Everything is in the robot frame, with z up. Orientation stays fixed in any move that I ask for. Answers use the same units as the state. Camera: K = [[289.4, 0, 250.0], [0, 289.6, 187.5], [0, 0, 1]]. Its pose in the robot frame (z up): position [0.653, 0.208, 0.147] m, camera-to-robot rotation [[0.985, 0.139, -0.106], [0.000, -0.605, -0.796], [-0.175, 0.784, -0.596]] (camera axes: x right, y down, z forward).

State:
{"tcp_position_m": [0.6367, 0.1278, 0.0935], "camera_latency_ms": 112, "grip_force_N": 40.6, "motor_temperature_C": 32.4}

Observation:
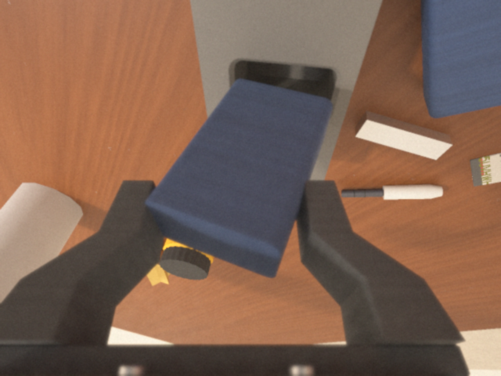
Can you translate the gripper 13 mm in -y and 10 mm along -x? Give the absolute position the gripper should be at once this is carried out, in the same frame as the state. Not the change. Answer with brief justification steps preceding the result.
Now at [0.6367, 0.1278, 0.0935]
Move by [-0.0100, -0.0130, 0.0000]
x: 0.6367 - 0.0100 = 0.6267
y: 0.1278 - 0.0130 = 0.1148
z: 0.0935 + 0.0000 = 0.0935
Answer: [0.6267, 0.1148, 0.0935]

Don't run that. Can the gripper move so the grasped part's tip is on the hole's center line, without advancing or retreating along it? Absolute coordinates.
[0.6365, 0.1317, 0.0935]
